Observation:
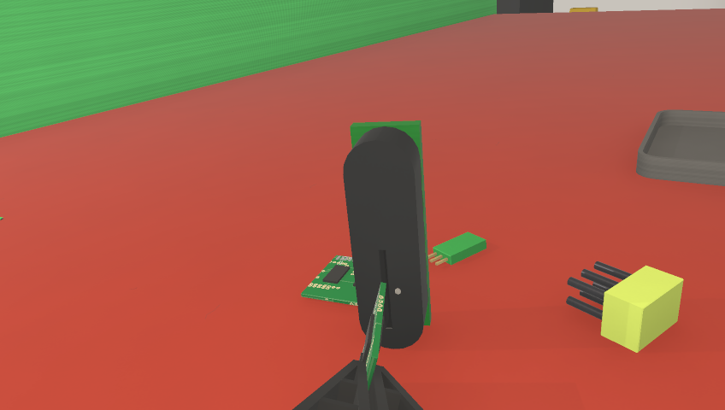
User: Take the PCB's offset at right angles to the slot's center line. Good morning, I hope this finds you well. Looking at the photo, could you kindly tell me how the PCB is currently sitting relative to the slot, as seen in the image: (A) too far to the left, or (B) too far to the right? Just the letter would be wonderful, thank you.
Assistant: A
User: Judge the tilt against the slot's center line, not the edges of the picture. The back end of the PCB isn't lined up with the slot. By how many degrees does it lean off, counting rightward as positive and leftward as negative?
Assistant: +6°
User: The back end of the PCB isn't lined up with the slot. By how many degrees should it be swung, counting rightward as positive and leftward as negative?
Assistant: -6°
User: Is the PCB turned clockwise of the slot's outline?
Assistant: Yes.
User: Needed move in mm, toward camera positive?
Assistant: 1.2 mm
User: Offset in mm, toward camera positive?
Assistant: -1.2 mm
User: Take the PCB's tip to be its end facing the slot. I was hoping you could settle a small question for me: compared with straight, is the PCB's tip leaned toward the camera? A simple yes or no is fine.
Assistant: No
